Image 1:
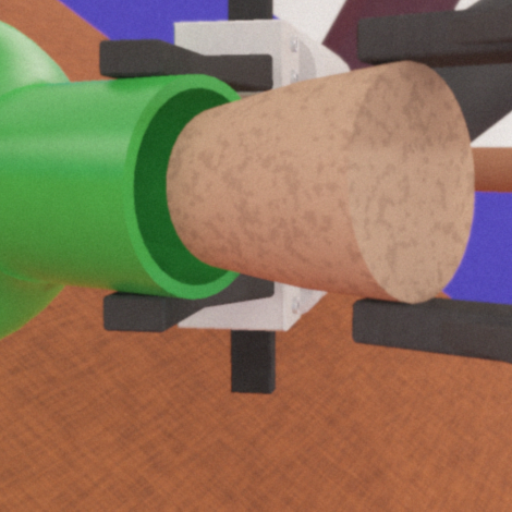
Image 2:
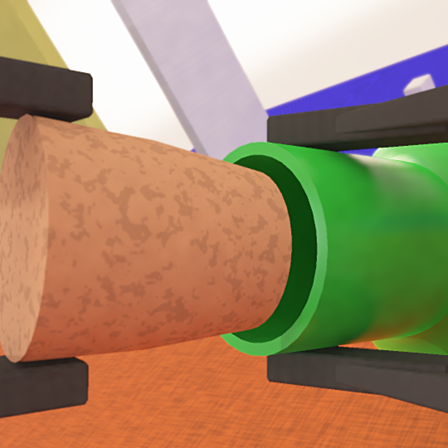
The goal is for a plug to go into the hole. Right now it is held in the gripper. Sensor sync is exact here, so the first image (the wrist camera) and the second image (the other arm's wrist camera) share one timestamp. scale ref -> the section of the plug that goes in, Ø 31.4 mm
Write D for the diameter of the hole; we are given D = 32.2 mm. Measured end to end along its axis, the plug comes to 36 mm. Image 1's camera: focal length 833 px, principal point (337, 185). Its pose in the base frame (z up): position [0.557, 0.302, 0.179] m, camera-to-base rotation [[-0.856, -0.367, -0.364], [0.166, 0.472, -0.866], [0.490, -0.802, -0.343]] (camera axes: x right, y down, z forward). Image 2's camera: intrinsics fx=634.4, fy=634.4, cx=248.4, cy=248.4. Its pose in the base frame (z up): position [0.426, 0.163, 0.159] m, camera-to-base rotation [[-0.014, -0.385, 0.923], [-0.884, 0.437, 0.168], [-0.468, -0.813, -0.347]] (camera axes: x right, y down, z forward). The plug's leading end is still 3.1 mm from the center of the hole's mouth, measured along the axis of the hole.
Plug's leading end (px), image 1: (227, 187)
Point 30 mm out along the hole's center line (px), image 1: (365, 190)
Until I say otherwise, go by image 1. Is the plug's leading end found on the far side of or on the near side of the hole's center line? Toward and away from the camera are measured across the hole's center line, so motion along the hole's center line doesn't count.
Far side
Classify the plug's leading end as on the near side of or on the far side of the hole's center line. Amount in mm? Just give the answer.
Far side, 2.3 mm
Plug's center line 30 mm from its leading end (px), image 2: (63, 240)
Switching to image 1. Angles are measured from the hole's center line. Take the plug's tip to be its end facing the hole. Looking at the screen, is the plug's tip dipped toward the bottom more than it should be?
Yes
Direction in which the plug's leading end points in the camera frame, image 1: [-0.80, 0.02, 0.60]
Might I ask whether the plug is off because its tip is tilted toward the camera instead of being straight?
No
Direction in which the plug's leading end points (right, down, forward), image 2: [0.85, 0.04, 0.53]
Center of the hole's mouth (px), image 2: (251, 248)
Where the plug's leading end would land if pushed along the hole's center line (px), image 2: (259, 249)
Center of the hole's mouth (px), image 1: (203, 186)
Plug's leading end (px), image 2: (245, 249)
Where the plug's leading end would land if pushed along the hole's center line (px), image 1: (212, 187)
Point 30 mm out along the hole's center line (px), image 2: (86, 248)
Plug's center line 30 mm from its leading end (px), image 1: (379, 182)
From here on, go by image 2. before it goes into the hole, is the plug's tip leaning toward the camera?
yes
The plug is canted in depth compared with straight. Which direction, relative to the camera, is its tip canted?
Toward the camera
